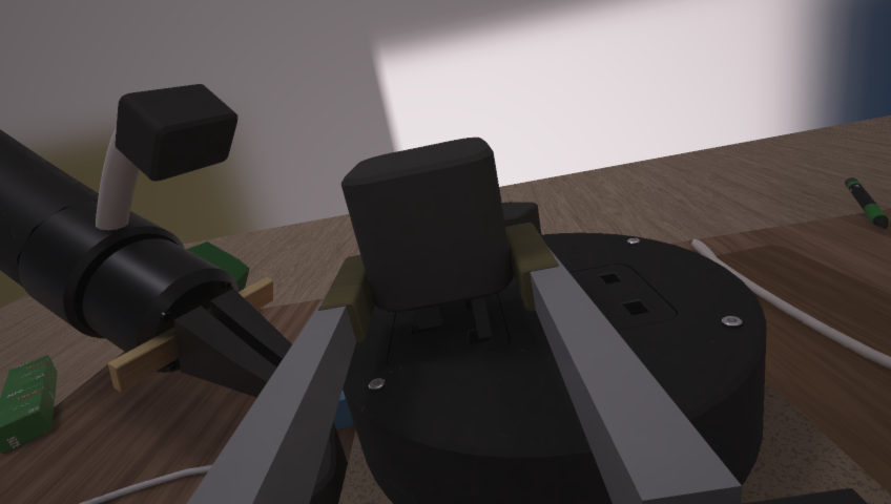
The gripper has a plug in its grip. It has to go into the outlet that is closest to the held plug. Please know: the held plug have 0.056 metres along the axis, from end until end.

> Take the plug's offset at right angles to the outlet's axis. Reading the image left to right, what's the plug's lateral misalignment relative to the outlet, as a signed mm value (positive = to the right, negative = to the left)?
+2 mm
